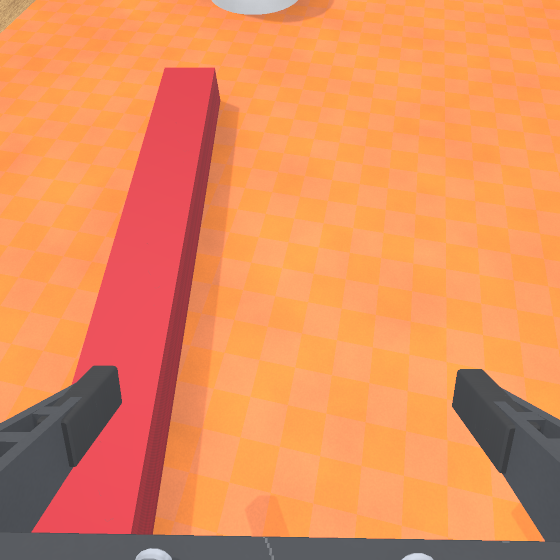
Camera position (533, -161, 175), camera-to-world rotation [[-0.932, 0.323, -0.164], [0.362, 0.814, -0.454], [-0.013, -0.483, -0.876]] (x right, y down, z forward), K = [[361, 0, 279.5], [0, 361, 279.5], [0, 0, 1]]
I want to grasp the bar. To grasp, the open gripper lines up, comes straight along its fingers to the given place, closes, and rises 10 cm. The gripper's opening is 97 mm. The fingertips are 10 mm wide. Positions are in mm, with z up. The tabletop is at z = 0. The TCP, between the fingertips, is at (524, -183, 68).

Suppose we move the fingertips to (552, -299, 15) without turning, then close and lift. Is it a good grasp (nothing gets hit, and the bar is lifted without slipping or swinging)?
Yes.
